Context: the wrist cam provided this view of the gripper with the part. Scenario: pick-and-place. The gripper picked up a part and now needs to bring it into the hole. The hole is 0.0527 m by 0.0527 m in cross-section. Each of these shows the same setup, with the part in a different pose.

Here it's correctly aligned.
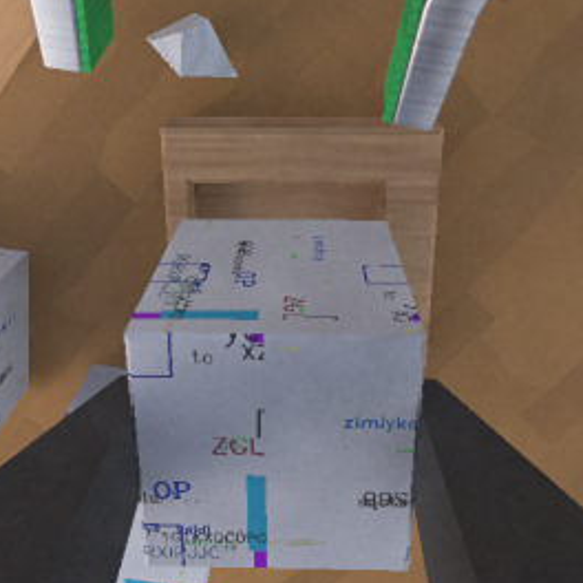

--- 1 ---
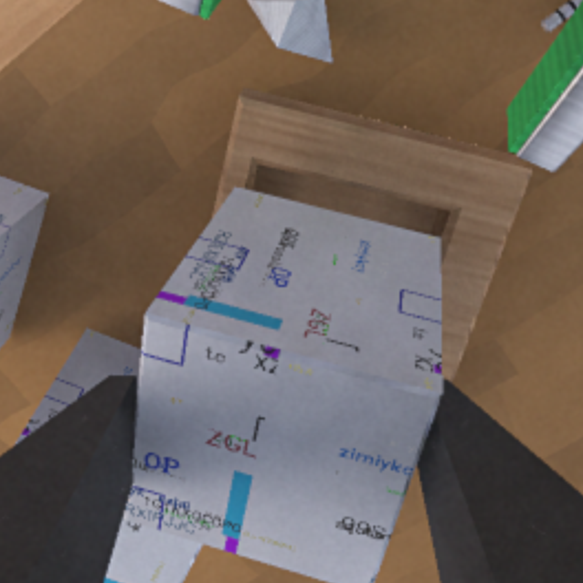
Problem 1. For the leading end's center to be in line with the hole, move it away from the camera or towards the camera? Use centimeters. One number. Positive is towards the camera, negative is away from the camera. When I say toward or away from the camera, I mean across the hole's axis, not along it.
-0.1

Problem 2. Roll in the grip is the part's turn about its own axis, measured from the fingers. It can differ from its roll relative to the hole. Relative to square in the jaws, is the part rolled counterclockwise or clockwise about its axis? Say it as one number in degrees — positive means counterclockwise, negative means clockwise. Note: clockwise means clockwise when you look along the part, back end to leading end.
-11

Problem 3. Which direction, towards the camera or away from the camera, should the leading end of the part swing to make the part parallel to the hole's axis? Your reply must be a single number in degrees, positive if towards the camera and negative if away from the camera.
-5

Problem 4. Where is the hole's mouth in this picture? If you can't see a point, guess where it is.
(329,279)

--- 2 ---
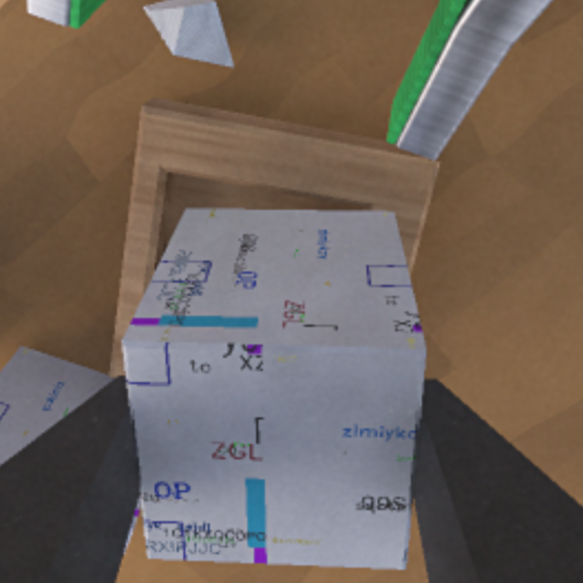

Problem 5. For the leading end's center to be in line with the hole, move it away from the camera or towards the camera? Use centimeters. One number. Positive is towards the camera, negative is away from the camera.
-0.2

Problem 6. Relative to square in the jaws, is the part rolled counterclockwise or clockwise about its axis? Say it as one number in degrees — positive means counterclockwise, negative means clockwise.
0

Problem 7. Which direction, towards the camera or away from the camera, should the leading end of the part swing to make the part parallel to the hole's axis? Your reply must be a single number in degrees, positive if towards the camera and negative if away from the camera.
-6

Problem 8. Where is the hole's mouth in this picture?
(248,282)

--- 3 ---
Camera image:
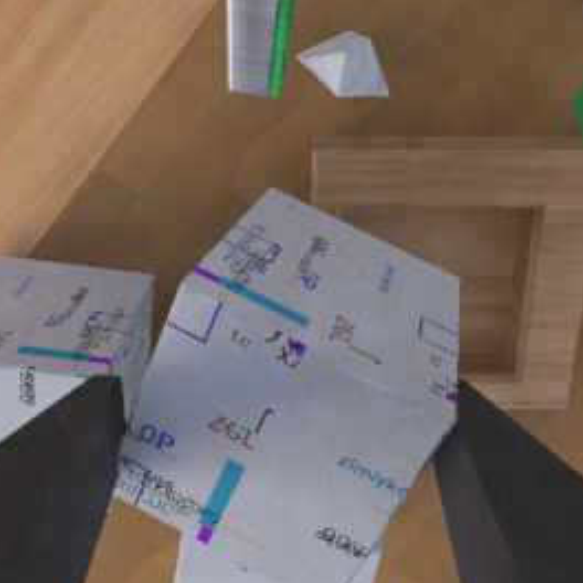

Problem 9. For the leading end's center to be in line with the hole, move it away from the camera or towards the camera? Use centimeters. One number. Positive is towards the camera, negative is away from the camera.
-1.2

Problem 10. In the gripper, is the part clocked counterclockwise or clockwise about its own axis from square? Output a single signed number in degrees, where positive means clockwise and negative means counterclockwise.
23

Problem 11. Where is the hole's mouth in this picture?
(433,296)
